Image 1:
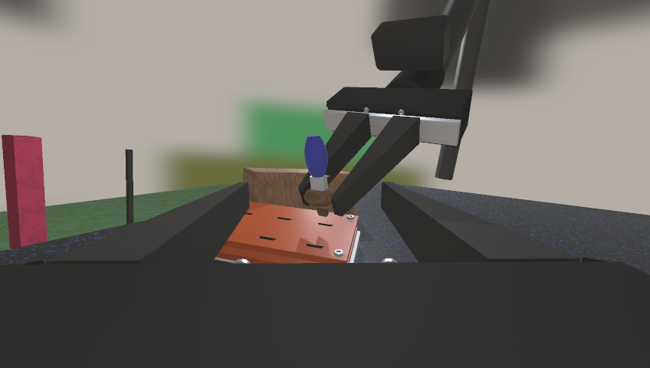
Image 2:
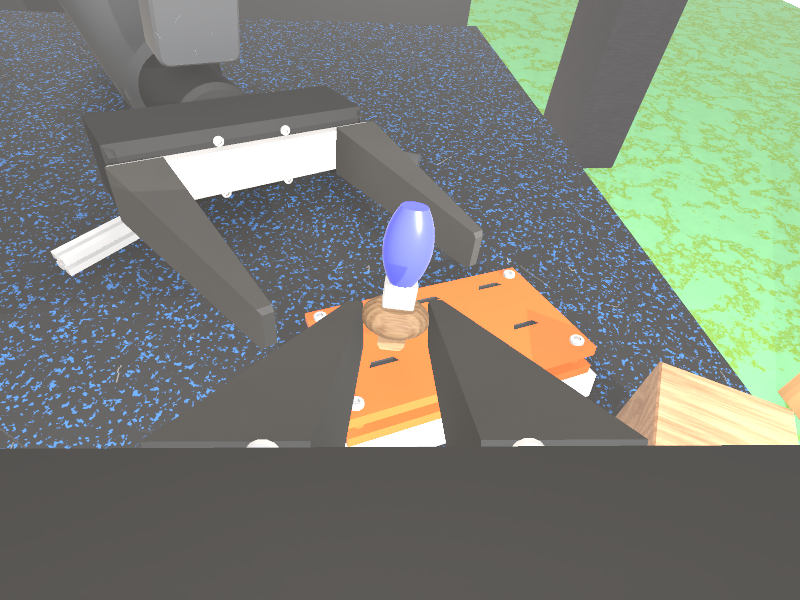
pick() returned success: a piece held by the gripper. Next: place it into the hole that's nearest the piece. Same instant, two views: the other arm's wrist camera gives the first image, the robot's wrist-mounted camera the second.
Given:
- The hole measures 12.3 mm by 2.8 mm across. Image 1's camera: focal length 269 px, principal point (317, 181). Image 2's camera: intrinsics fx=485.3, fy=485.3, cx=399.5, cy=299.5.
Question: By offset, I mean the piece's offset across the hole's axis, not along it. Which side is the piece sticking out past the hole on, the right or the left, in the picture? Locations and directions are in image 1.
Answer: left

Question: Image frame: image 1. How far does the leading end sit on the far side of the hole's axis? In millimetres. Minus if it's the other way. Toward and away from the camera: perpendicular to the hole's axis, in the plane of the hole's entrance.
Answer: 1.2

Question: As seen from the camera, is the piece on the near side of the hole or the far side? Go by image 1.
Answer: far

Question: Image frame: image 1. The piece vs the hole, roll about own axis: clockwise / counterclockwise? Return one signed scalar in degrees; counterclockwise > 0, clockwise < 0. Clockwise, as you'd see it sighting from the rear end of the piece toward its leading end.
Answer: -21

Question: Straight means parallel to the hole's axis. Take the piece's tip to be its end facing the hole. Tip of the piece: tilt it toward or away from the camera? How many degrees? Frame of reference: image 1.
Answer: Away, 2°

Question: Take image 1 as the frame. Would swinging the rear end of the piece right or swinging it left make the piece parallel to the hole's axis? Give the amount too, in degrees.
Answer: right, 8 degrees
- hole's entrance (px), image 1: (325, 224)
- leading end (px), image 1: (322, 216)
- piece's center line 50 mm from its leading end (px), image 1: (314, 147)
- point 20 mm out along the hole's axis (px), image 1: (326, 198)
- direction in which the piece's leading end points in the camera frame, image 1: [0.11, 0.96, 0.27]
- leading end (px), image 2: (389, 349)
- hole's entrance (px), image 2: (383, 361)
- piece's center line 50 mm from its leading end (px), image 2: (411, 228)
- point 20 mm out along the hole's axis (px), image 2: (382, 320)
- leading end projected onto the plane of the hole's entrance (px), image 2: (389, 361)
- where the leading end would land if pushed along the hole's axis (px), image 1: (322, 223)

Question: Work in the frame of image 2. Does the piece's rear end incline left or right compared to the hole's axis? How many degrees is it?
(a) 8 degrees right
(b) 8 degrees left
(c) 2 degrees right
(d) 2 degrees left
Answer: a

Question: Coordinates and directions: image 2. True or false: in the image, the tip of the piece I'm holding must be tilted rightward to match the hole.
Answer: True
